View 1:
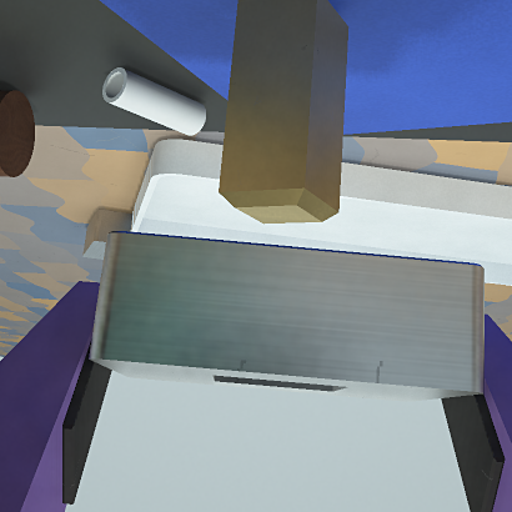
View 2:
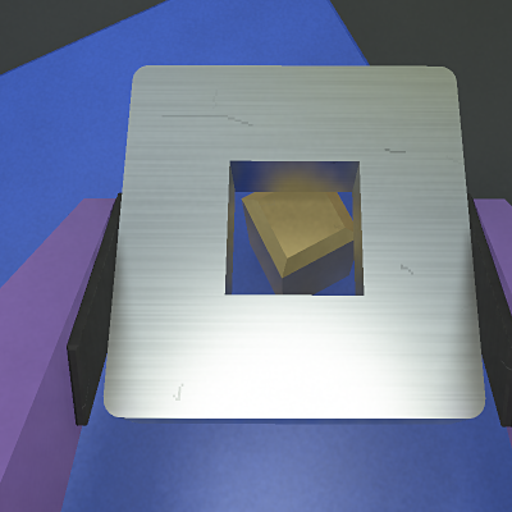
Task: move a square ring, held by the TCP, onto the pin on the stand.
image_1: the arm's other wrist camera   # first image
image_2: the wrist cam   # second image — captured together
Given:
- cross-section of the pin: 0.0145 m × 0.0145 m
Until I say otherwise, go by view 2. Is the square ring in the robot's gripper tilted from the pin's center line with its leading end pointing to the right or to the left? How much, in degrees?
0°

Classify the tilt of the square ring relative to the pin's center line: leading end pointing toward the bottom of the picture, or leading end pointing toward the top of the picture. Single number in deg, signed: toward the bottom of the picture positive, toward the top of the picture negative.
0

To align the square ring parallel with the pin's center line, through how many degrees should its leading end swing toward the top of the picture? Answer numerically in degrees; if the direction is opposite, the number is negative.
0

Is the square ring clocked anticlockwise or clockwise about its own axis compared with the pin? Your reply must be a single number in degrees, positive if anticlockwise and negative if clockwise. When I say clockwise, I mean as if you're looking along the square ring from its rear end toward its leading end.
-28

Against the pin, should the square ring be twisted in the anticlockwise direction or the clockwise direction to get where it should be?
anticlockwise

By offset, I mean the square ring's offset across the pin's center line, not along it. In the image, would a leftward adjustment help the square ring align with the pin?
No

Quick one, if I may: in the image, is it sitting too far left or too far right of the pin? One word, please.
left

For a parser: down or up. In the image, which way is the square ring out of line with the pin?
down
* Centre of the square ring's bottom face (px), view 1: (285, 277)
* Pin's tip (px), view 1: (279, 215)
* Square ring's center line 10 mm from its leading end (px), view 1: (279, 348)
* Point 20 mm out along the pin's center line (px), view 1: (269, 345)
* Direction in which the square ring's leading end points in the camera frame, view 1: [0.08, -0.94, 0.33]
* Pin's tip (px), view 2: (301, 213)
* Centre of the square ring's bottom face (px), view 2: (293, 251)
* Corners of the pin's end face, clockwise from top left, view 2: (257, 200), (314, 171), (345, 227), (287, 258)
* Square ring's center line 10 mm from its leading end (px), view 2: (294, 234)
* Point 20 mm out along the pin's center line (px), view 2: (302, 177)
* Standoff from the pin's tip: 11.1 mm
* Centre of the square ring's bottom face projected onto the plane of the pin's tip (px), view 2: (293, 266)
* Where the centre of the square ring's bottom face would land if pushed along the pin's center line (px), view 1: (290, 202)

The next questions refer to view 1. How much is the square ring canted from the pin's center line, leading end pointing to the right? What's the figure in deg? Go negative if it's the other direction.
0

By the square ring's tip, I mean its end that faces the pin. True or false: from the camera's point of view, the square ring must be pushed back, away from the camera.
True

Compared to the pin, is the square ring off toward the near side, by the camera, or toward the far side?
Toward the near side, 8.2 mm.
